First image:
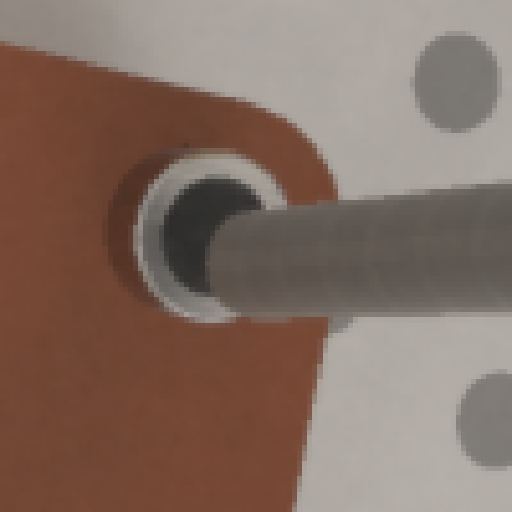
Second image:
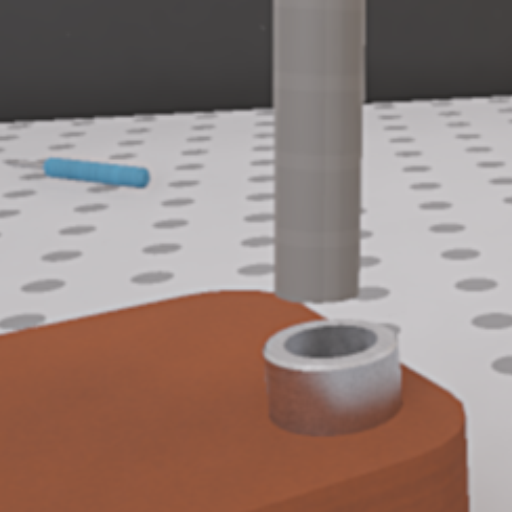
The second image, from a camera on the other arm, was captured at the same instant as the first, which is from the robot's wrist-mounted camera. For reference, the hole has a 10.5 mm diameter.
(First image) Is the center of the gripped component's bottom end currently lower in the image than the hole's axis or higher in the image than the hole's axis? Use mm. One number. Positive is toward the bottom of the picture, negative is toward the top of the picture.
1.8
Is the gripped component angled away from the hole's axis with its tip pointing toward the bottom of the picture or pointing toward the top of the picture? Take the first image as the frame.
down
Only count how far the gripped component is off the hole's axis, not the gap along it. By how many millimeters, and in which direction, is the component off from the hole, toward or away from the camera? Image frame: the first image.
1.2 mm away from the camera
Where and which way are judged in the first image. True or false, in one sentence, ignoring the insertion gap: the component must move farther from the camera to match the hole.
False, it must not move farther from the camera.
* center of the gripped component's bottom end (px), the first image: x=255, y=265
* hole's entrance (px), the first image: x=217, y=236
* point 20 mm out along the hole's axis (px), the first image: x=313, y=253
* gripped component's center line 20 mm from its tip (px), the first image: x=359, y=258
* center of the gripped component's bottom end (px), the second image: x=317, y=292
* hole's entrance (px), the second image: x=331, y=341
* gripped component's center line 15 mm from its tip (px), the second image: x=318, y=154
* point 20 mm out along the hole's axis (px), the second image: x=317, y=165
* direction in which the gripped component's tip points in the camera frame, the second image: [-0.05, 0.97, 0.24]
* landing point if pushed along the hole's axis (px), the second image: x=321, y=348
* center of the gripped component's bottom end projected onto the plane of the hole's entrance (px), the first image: x=225, y=259
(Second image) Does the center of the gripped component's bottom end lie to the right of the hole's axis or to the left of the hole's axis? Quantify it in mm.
1.1 mm left
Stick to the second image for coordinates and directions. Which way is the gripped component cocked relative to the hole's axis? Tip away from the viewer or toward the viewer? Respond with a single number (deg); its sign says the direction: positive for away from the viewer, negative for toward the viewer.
-3
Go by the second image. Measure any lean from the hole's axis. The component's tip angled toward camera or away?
toward
